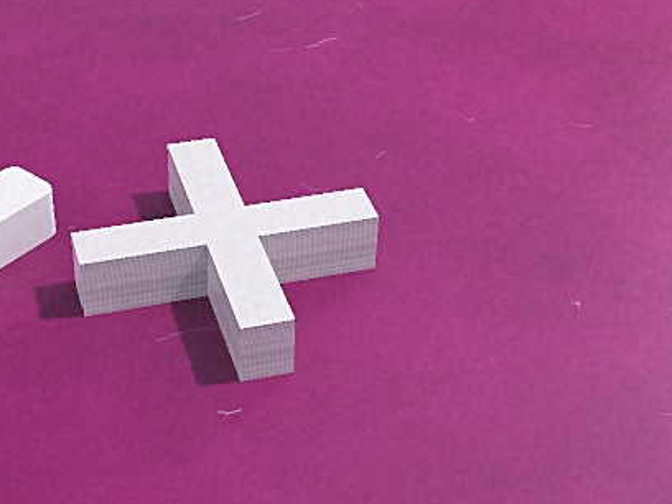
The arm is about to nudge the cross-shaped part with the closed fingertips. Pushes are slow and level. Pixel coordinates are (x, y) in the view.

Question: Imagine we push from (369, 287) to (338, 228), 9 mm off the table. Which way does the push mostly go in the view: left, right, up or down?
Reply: up

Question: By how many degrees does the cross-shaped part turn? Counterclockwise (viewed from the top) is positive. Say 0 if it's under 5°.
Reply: 28
